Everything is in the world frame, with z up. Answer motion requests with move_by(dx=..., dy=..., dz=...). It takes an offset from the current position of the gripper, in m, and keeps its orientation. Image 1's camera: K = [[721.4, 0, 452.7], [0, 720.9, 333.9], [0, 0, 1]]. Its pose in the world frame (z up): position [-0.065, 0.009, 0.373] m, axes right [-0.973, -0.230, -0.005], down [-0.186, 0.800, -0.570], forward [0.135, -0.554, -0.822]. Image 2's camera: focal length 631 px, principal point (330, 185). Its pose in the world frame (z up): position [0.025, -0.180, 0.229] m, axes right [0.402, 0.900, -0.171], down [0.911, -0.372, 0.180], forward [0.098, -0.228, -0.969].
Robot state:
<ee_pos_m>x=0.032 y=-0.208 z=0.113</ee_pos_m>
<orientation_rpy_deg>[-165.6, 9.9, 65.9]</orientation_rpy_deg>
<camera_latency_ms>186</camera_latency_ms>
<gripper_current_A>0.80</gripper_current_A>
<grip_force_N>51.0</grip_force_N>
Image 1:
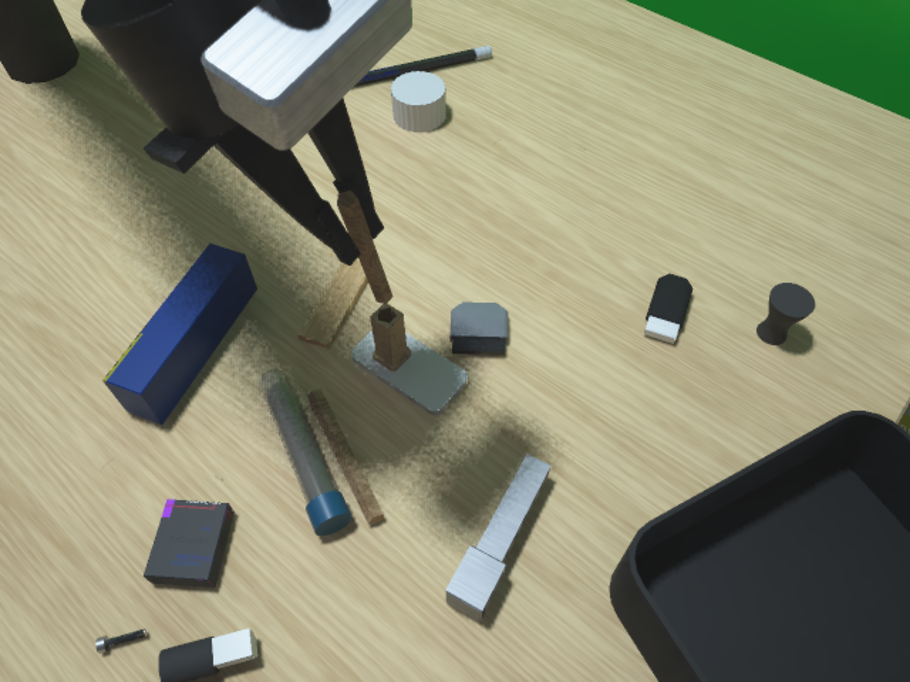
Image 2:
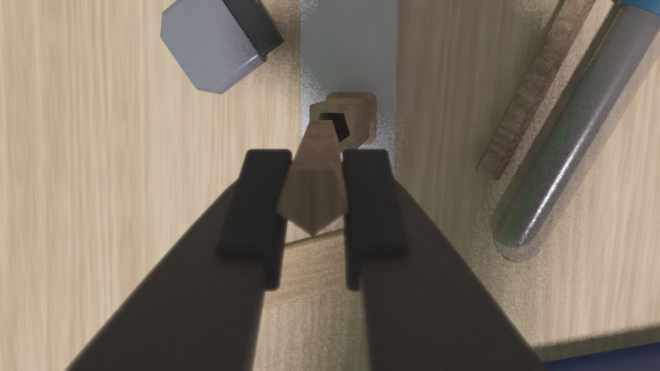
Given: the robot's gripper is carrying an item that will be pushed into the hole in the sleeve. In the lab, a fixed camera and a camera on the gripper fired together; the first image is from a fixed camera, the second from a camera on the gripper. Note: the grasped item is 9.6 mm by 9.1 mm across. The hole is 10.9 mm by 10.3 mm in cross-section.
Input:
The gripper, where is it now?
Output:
x=0.032 y=-0.208 z=0.113
